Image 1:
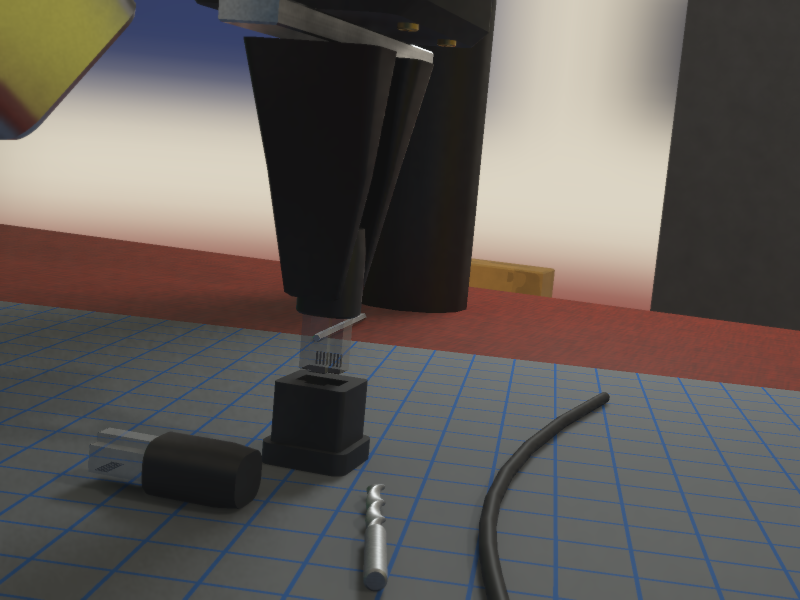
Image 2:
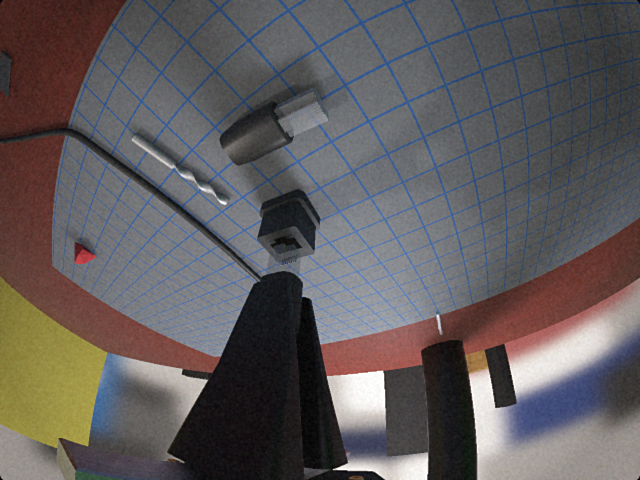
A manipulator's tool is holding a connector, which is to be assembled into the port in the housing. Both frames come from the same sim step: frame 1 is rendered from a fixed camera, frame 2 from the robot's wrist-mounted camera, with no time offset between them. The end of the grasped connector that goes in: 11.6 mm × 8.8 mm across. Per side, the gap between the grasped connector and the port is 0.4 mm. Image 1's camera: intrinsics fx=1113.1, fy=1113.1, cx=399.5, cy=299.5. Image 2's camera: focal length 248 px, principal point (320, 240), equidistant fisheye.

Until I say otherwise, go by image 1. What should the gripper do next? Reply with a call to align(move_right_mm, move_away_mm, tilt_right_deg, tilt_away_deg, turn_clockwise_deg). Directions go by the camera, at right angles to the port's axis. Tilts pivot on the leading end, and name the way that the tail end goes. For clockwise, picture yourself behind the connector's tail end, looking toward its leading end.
align(-0.1, -0.4, 0, 0, 0)
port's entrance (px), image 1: (322, 380)
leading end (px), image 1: (323, 369)
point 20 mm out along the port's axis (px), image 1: (328, 305)
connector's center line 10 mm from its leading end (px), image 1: (326, 332)
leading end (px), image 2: (285, 251)
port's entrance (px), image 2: (286, 246)
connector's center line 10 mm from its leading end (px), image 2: (283, 270)
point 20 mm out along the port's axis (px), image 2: (280, 285)
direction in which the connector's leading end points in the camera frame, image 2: [0.02, -0.75, 0.66]
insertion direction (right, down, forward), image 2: [0.02, -0.75, 0.66]
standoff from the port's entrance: 3 mm
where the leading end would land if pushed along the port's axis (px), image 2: (286, 246)
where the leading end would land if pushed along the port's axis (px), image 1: (322, 380)
